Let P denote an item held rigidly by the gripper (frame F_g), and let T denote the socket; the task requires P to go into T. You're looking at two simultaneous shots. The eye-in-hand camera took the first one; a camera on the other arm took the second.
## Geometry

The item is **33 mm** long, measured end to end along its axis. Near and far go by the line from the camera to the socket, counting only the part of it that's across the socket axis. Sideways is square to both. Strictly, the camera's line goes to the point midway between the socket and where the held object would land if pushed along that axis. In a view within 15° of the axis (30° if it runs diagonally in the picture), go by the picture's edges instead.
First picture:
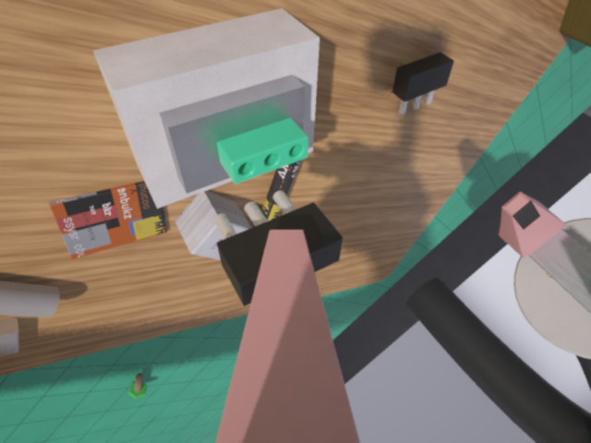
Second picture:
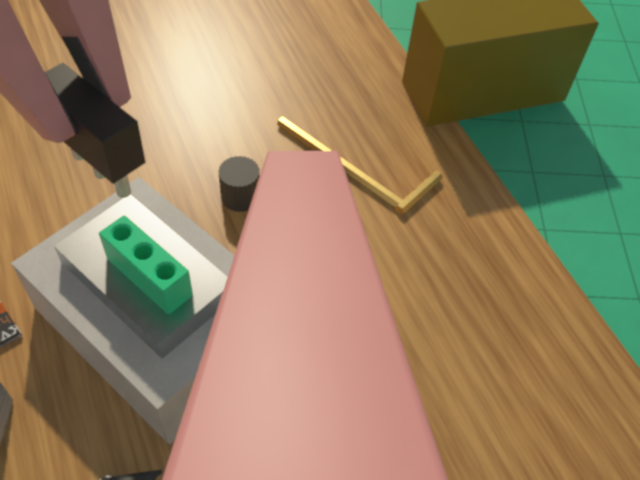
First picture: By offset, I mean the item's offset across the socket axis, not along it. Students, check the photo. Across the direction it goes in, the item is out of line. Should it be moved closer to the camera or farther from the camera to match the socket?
Farther
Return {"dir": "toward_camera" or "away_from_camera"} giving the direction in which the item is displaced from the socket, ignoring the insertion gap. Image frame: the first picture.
{"dir": "toward_camera"}
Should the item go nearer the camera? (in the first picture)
No
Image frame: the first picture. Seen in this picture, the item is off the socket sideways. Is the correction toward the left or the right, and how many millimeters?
Toward the right, 18 mm
